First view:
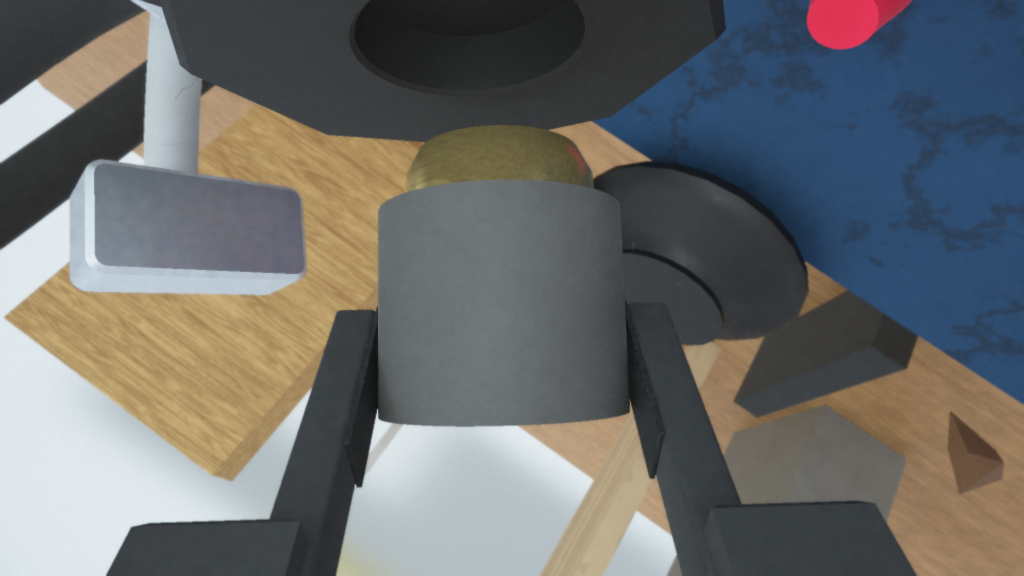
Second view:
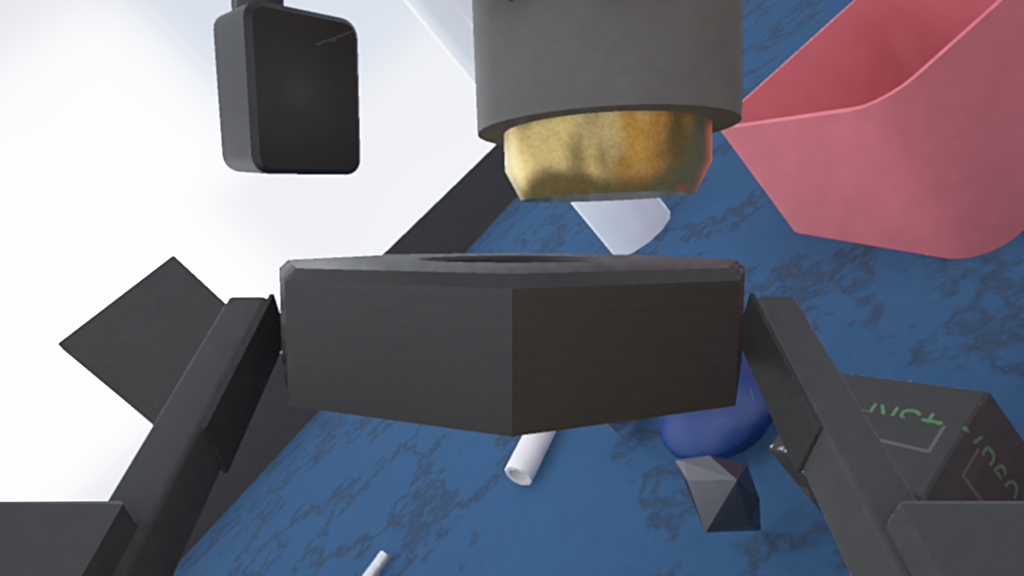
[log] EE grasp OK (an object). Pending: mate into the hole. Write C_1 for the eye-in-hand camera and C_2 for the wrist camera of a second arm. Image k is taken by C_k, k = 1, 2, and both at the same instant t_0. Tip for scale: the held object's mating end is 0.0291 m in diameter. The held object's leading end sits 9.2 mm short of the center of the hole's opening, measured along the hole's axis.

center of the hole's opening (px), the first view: (471, 46)
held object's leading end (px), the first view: (498, 155)
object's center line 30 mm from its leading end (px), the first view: (503, 348)
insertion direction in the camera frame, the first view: [-0.06, -0.99, 0.10]
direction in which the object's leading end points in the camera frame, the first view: [-0.03, -0.99, 0.12]
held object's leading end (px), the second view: (606, 197)
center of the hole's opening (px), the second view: (512, 258)
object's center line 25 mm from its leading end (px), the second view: (602, 18)
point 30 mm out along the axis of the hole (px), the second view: (512, 70)
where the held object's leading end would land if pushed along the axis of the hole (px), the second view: (605, 261)
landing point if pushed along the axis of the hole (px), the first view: (494, 99)
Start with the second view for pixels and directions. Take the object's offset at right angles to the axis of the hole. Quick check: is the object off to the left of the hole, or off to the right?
It's off to the right.
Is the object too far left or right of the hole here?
right
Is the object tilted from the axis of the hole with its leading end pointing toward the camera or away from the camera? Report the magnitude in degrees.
away, 0.7°
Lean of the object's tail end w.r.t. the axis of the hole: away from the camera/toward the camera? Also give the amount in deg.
toward, 0.7°
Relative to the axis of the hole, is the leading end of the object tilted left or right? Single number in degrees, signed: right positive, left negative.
+2.0
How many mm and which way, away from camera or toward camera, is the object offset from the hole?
9 mm toward the camera.
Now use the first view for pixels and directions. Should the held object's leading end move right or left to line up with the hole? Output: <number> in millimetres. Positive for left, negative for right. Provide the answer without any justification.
+3
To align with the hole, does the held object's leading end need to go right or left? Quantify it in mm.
left, 3 mm
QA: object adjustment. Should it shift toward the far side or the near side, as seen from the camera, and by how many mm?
Near side, 17 mm
